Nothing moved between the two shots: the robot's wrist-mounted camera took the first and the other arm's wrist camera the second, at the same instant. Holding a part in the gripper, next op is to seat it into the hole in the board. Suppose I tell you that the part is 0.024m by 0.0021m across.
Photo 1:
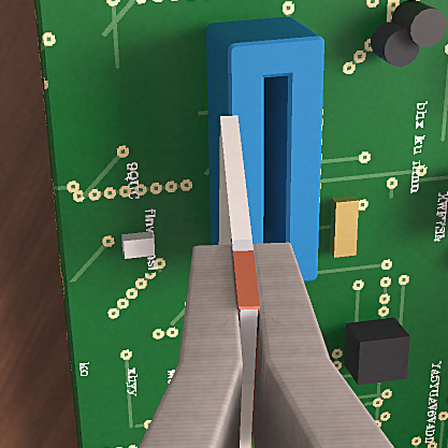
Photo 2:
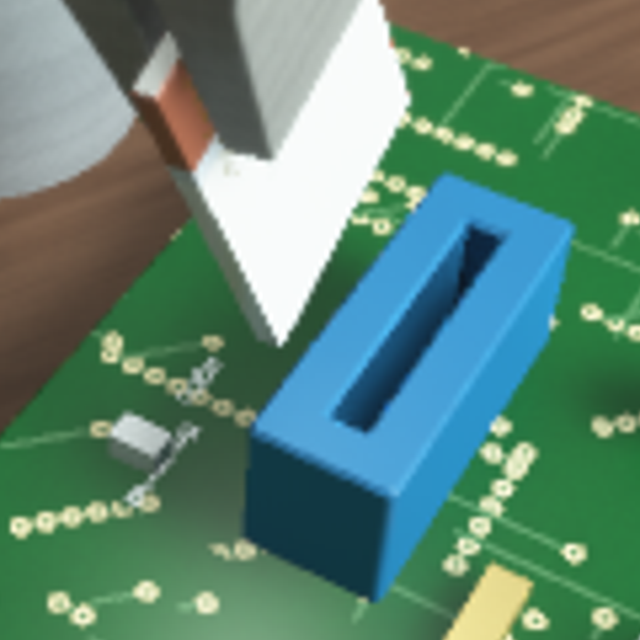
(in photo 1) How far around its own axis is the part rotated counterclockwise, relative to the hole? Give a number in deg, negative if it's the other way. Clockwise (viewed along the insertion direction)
1
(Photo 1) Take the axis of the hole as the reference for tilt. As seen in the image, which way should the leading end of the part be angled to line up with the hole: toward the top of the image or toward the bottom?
bottom
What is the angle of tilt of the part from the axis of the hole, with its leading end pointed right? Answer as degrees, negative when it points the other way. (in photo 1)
8
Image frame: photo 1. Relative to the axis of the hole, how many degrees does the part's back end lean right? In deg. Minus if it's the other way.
-8
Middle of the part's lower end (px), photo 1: [227, 193]
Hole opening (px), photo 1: [276, 170]
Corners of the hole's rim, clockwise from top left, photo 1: [264, 78], [289, 76], [286, 254], [264, 257]
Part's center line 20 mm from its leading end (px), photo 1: [238, 305]
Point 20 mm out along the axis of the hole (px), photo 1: [321, 225]
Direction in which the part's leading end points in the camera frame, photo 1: [-0.01, -0.73, 0.69]
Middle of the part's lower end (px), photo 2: [336, 218]
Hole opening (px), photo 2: [420, 319]
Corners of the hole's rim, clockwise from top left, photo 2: [468, 220], [503, 234], [366, 429], [329, 412]
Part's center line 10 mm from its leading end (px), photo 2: [306, 145]
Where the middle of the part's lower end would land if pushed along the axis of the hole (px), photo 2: [329, 279]
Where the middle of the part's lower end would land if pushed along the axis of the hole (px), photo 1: [215, 175]
